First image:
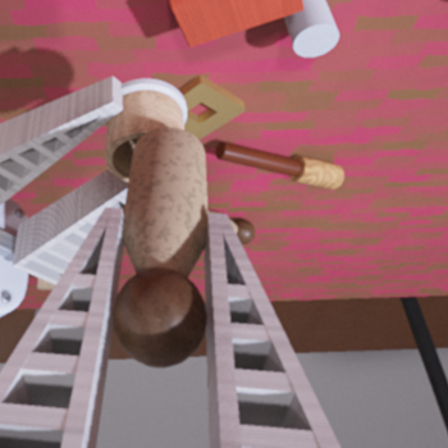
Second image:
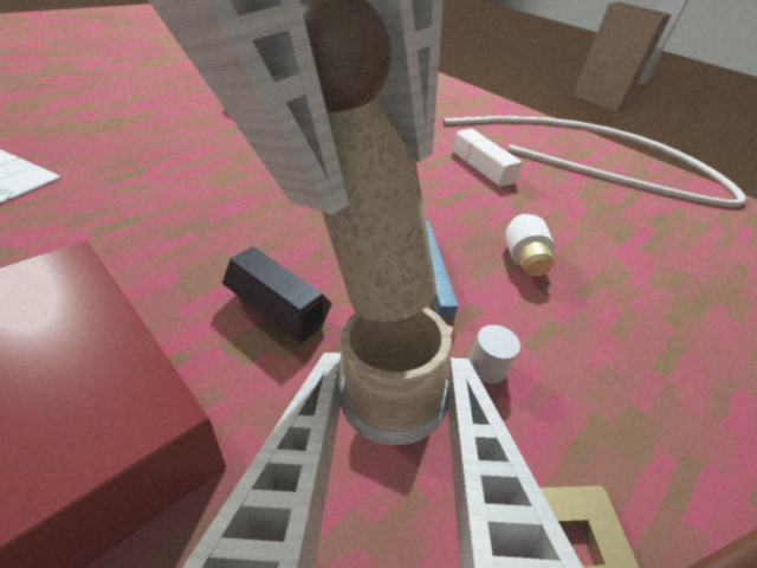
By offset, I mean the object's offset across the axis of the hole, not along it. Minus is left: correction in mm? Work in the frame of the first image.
-7.2 mm
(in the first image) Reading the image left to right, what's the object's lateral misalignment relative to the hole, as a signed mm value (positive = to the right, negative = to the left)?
+7.2 mm
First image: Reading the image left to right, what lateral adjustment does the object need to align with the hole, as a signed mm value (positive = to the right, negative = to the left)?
-7.2 mm
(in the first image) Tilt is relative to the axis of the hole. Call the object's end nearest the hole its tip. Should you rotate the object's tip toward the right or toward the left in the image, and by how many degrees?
Toward the left, 5°
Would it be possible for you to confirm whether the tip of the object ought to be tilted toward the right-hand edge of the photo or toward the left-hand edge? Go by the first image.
It ought to be tilted toward the left-hand edge.
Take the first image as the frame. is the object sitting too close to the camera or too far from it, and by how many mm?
too close to the camera, 6.9 mm
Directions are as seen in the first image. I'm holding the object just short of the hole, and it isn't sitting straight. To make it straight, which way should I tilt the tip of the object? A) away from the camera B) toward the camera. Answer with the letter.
B
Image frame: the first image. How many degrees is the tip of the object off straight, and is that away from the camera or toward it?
11°, away from the camera
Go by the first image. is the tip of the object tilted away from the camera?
yes
